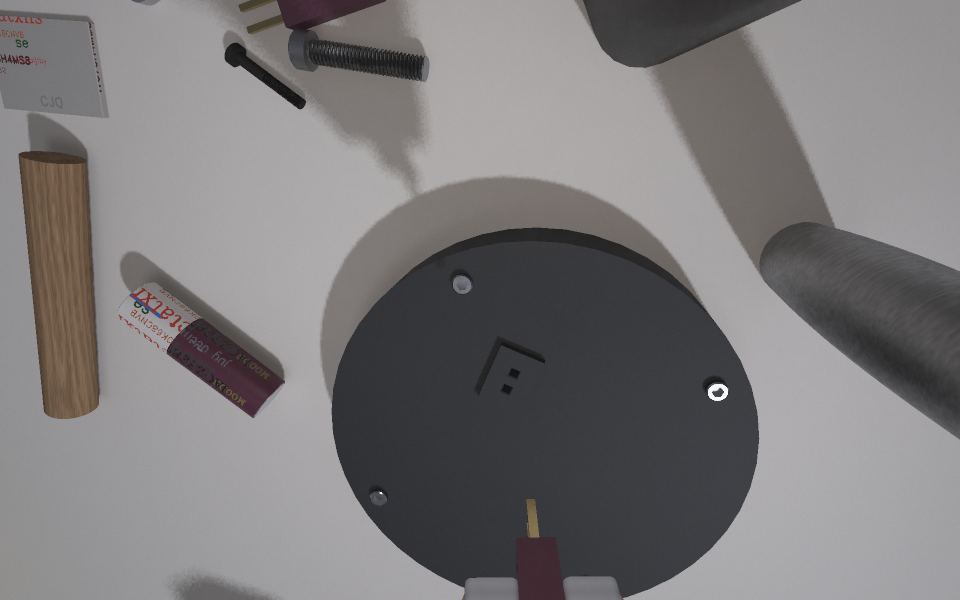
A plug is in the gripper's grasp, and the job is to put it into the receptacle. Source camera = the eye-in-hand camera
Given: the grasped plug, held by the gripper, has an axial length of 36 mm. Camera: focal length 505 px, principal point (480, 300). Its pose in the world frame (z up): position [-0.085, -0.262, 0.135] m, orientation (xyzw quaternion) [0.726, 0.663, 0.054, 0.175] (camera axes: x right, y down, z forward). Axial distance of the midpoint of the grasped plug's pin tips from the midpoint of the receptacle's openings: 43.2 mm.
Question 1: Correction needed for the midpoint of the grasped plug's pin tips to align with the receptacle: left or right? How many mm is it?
8.2 mm left
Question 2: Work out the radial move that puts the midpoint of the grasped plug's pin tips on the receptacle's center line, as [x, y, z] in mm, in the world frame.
[-3.6, -7.6, 0.0]
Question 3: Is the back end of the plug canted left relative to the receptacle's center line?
No
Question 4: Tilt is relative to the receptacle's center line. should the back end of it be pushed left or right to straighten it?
left
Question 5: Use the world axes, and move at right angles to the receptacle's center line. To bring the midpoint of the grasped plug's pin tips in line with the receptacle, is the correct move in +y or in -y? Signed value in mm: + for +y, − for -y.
-7.6
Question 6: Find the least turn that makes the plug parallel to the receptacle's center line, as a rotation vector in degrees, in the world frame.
[8, 1, 0]
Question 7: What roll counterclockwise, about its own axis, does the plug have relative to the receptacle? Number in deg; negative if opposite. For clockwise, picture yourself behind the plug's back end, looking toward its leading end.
23
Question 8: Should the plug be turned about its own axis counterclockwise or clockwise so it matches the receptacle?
Clockwise
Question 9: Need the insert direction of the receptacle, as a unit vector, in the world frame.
[0.00, 0.00, -1.00]
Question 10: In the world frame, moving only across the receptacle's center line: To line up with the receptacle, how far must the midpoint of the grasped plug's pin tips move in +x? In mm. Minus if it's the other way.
-3.6
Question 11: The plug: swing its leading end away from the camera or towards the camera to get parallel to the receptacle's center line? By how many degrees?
2° towards
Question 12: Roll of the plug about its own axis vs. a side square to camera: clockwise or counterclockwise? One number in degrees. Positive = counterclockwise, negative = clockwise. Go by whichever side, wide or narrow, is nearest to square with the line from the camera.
-4
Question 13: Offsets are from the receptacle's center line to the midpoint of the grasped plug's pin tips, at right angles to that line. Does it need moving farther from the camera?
No.
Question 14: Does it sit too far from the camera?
Yes.
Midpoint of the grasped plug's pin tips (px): (530, 514)
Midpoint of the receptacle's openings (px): (510, 381)
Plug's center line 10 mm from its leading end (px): (535, 559)
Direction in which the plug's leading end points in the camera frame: [0.03, -0.30, 0.95]
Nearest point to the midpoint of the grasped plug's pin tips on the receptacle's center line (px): (486, 497)
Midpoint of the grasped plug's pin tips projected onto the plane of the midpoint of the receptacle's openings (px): (540, 393)
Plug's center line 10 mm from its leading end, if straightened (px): (527, 559)
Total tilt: 8°
